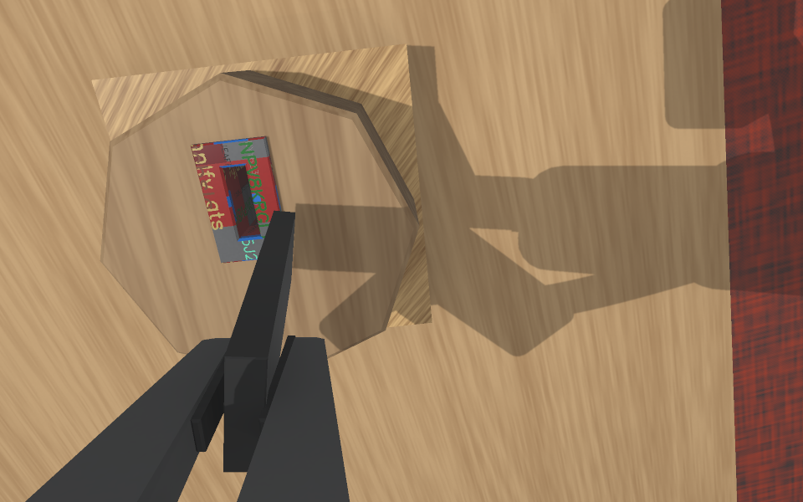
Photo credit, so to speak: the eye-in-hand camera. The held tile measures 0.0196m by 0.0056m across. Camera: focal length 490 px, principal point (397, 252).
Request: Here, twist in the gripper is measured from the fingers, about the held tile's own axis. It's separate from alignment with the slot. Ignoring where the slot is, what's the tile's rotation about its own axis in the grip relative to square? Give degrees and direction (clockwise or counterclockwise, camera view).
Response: 7° clockwise

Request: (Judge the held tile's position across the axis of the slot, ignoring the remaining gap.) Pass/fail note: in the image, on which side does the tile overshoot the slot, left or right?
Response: Right

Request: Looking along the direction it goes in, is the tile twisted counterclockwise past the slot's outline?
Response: No.

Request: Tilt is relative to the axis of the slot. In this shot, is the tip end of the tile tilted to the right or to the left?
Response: It's tilted to the left.

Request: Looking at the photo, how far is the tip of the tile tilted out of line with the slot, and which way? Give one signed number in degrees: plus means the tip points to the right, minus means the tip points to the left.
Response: -7°

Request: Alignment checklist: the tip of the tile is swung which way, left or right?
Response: left

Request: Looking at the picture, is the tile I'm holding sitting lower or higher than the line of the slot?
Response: lower

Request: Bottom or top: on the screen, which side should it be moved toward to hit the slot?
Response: top
